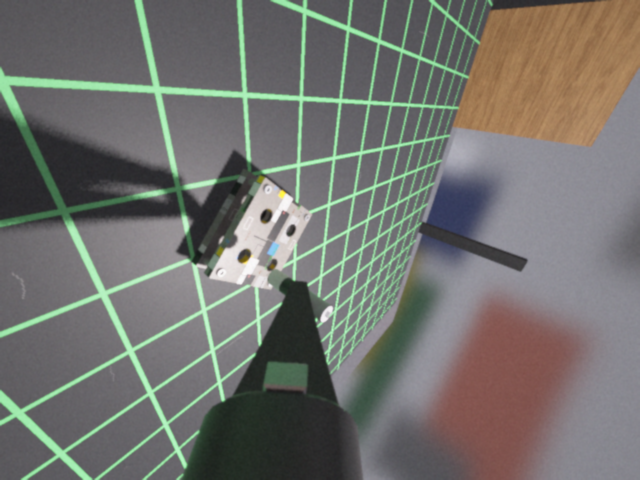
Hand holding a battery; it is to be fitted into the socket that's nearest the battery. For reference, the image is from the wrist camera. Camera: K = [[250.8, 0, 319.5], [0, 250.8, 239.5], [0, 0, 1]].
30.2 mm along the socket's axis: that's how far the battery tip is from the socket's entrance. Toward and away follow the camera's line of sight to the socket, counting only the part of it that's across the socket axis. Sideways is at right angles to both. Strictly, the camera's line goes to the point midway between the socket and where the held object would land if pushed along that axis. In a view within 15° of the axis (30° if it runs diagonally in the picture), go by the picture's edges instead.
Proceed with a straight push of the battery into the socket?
Yes. It's lined up and straight, so push it straight in.
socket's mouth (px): [244, 256]
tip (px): [273, 276]
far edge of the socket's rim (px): [249, 259]
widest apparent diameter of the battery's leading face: 16 px
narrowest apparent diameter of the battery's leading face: 9 px
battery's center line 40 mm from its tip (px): [321, 310]
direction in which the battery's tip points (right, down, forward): [-0.76, -0.39, 0.53]
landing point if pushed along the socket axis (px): [244, 256]
